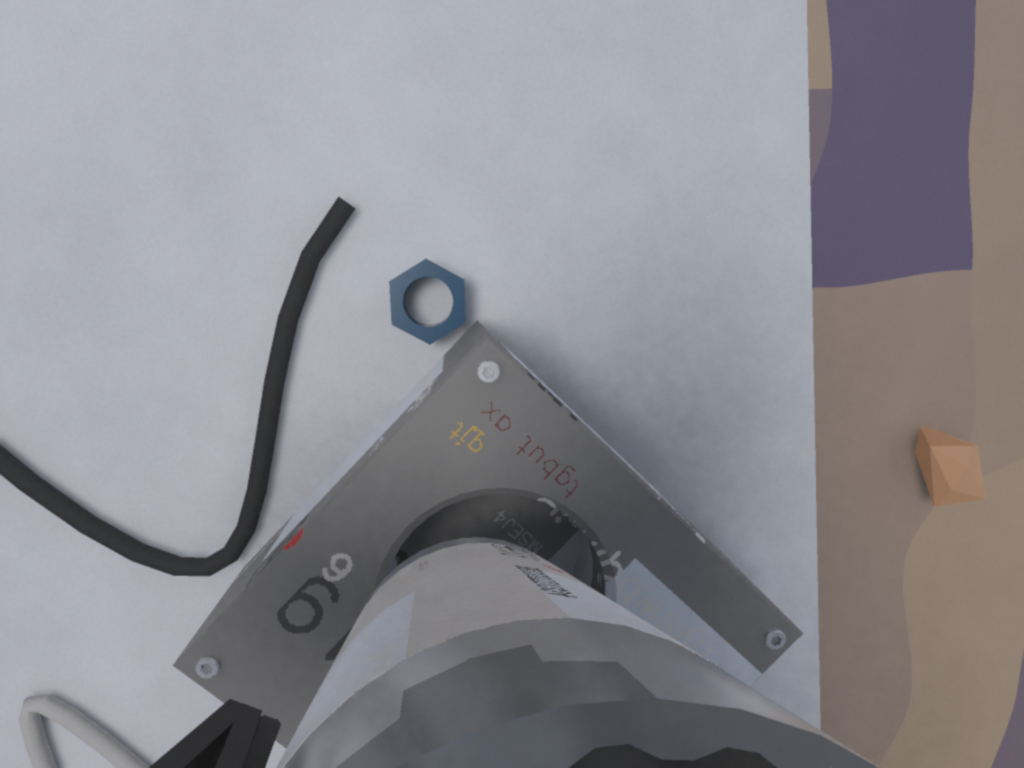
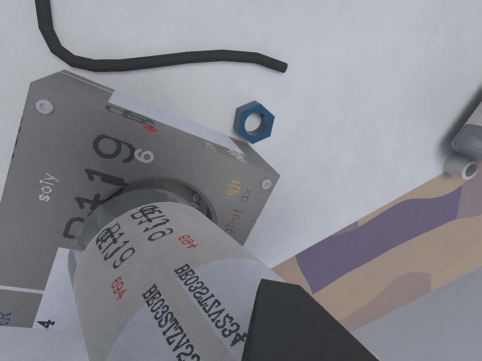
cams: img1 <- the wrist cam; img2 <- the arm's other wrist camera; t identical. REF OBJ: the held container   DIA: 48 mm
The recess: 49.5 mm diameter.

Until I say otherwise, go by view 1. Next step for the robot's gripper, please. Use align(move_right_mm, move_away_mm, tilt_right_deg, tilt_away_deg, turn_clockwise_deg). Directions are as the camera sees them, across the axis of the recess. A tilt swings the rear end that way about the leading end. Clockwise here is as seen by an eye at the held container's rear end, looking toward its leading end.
align(6.1, -3.5, -4, 18, 0)
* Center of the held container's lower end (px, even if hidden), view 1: [473, 661]
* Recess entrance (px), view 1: [497, 605]
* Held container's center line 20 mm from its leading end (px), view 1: [481, 693]
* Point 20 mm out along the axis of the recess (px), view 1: [504, 658]
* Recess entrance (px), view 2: [156, 233]
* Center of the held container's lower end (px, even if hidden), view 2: [140, 247]
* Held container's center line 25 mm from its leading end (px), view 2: [165, 285]
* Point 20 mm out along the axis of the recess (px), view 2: [158, 264]
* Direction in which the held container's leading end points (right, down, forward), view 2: [-0.57, -0.30, 0.77]
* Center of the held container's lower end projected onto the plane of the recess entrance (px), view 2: [141, 227]
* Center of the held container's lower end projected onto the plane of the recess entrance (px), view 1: [470, 624]
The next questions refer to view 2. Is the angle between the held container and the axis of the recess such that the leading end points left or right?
Left
